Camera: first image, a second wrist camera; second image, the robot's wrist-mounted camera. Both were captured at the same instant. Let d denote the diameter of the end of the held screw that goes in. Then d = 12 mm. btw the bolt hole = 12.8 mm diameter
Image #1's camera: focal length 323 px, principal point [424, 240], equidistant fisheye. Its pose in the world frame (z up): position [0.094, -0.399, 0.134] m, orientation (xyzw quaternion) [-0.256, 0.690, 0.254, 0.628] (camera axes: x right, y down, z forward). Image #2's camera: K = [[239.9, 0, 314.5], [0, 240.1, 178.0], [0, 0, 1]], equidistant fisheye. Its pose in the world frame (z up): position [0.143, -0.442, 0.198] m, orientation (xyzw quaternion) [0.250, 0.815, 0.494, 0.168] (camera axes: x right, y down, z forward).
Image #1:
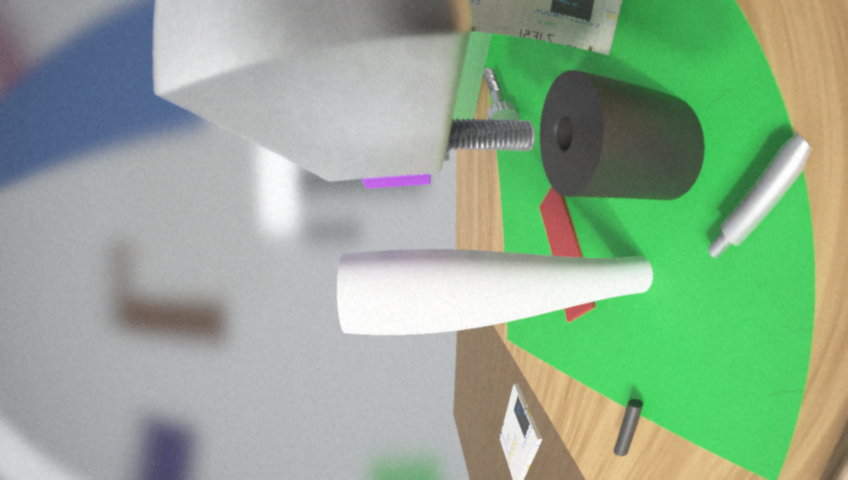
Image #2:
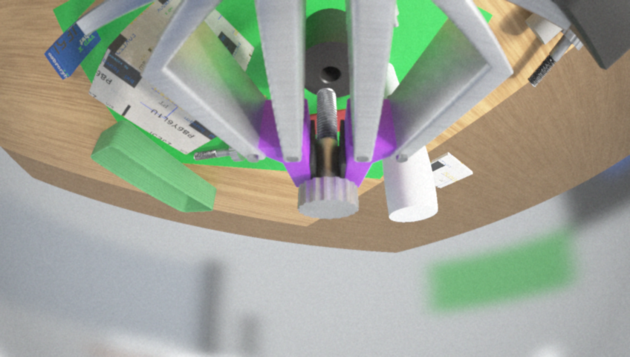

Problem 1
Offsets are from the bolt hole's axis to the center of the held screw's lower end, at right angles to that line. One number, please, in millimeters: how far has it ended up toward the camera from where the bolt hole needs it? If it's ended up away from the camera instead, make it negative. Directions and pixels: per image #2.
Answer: -8 mm
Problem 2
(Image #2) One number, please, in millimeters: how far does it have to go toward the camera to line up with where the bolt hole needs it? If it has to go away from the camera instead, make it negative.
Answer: +8 mm
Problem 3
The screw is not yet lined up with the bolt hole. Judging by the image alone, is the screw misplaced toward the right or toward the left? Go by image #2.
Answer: Toward the left
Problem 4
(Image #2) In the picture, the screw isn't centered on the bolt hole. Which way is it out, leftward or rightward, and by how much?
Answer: Leftward, 3 mm
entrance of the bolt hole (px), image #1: [562, 133]
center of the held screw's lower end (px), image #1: [529, 135]
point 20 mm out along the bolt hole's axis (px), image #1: [512, 129]
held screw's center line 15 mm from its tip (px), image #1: [491, 134]
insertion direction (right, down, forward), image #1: [1.00, -0.03, 0.08]
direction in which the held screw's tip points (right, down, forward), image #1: [1.00, -0.05, 0.07]
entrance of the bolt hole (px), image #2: [330, 75]
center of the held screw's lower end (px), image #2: [326, 94]
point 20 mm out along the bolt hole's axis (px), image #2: [331, 96]
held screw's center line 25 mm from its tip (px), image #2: [326, 124]
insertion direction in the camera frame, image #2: [0.03, -0.89, 0.46]
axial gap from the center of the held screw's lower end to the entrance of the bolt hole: 10 mm
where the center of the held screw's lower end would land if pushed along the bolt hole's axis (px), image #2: [326, 84]
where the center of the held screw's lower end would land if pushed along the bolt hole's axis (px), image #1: [552, 137]
